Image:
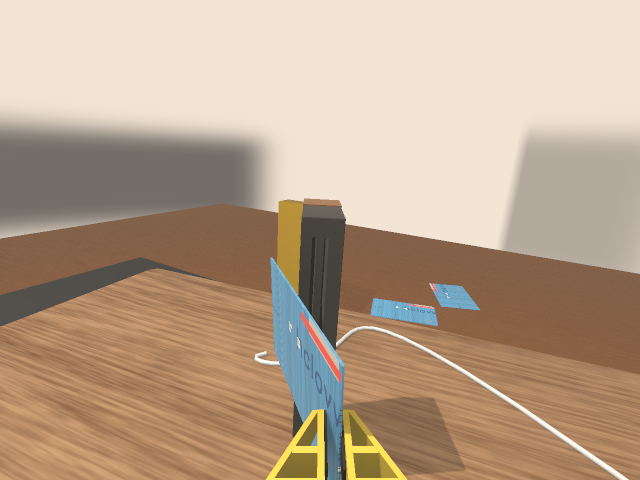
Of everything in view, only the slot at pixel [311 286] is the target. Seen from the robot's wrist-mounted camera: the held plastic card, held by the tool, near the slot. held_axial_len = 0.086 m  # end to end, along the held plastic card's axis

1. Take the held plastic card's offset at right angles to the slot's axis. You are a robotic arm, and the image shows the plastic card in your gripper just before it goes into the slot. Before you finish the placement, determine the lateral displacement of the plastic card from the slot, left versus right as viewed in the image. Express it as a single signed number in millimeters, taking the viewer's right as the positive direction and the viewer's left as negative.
-18.8 mm
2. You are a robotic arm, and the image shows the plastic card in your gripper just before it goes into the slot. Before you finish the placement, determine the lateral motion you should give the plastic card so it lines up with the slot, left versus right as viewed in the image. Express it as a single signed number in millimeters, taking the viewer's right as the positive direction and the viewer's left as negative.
+18.8 mm
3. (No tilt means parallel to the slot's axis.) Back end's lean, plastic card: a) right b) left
a
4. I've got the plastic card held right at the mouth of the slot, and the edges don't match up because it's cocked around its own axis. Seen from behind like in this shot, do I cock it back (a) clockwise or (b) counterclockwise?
a
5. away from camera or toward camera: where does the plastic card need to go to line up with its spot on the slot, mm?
toward camera, 9.9 mm
